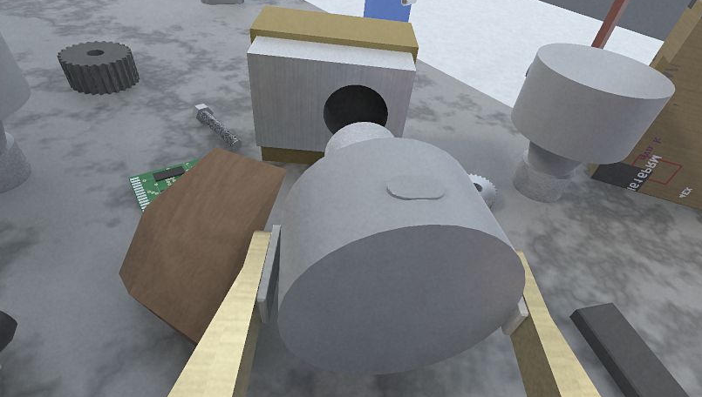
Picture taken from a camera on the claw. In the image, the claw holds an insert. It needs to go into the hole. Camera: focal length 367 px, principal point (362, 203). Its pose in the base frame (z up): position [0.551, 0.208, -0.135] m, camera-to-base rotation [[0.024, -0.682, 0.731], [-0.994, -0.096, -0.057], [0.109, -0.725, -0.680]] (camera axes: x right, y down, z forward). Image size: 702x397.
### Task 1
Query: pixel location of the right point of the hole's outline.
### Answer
(387, 115)
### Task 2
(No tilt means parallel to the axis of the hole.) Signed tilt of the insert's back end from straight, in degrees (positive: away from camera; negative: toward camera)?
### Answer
-3°
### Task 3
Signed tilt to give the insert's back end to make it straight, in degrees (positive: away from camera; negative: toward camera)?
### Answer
+3°
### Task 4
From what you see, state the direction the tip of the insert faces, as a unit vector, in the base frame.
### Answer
[0.98, 0.16, -0.07]
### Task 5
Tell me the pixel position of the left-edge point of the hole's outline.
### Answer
(323, 115)
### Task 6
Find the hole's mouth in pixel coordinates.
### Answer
(355, 115)
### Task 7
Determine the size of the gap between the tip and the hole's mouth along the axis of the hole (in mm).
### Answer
30.1 mm
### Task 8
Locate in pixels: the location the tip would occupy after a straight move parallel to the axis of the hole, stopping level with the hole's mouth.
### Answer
(361, 113)
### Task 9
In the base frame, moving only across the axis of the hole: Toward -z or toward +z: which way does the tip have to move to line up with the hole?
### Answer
-z
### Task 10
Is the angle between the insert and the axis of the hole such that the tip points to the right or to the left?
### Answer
left
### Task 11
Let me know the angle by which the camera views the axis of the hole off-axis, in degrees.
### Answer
30°
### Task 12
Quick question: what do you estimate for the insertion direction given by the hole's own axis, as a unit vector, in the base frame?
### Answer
[1.00, 0.03, 0.00]
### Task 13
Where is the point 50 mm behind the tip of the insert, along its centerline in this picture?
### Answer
(387, 253)
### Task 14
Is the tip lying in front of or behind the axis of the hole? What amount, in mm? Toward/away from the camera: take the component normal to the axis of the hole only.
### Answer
in front, 1.0 mm
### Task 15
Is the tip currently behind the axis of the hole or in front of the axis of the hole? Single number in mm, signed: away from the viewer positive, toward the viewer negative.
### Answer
-1.0
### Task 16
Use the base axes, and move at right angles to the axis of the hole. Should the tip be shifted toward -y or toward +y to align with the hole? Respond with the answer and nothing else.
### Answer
+y
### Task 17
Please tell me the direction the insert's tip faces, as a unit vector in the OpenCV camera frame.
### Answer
[-0.15, -0.64, 0.76]
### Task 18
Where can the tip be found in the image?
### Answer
(361, 154)
